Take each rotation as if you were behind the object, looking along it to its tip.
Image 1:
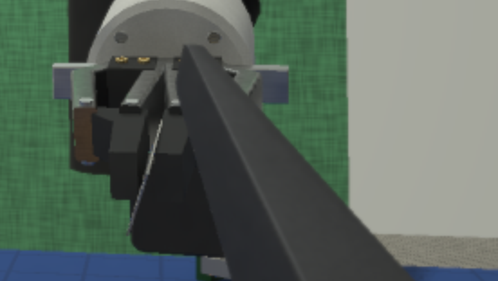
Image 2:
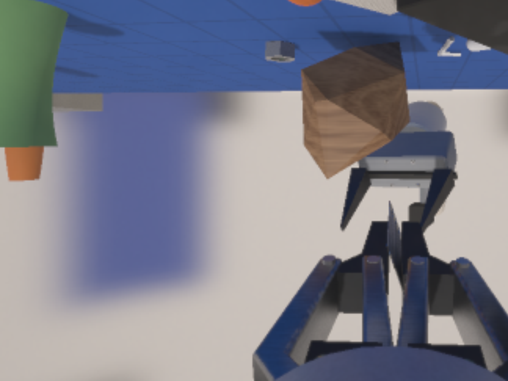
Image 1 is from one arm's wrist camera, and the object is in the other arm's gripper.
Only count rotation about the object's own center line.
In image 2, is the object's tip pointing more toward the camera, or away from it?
away

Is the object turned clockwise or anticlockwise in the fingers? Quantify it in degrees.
18° anticlockwise
